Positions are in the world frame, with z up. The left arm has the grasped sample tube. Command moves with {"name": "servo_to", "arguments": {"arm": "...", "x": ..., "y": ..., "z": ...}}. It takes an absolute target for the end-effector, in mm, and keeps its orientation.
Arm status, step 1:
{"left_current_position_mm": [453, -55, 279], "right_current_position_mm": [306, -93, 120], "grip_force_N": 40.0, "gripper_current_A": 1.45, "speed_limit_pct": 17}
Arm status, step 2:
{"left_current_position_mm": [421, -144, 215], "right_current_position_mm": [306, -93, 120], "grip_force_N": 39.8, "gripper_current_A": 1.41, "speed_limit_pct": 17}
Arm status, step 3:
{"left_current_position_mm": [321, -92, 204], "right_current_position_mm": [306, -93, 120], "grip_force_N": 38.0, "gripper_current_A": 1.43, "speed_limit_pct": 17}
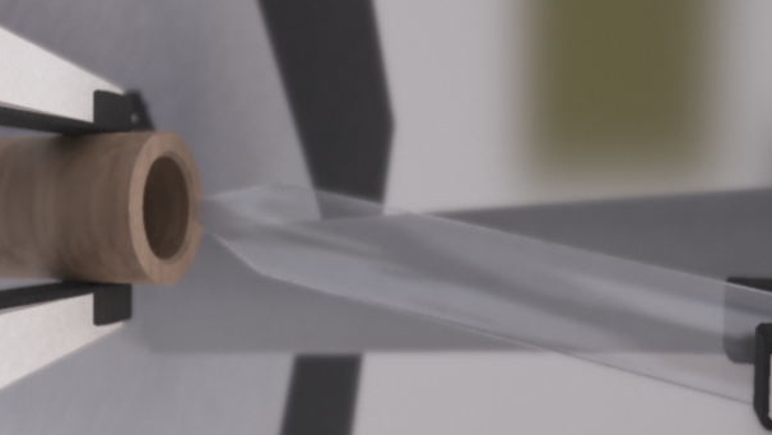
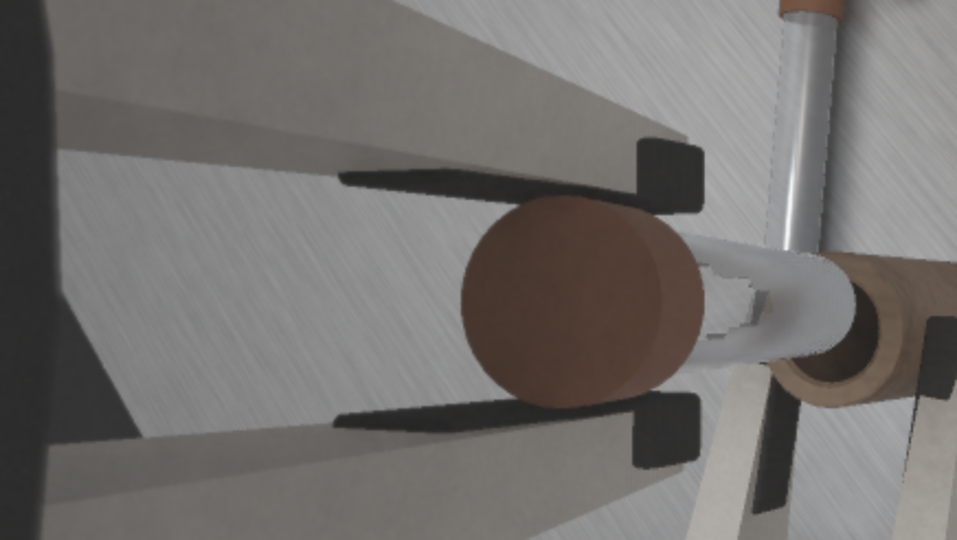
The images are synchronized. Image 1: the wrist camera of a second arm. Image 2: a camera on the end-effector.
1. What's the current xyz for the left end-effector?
[321, -92, 204]
